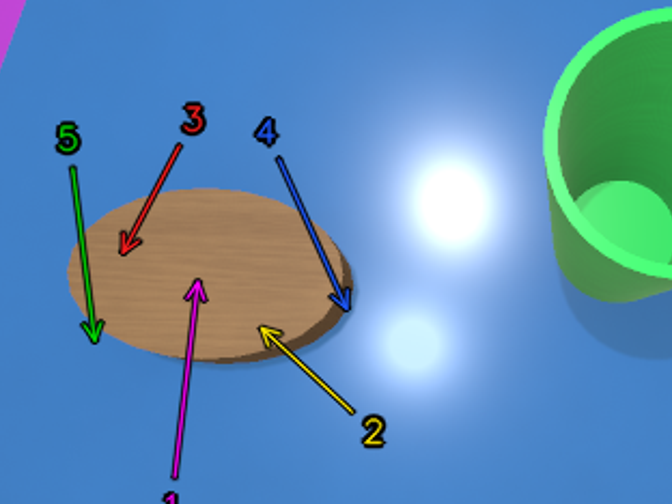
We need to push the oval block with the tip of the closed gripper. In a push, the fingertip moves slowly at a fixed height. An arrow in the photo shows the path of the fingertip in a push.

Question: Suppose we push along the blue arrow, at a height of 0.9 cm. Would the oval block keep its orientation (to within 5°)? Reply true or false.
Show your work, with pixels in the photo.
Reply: The push goes from (278, 159) to (346, 308).
In the photo, it goes mostly down.
The center of mass is at (215, 278).
The push's line passes right of the center of mass.
Pushing down, right of the center of mass, turns it clockwise.
Answer: false
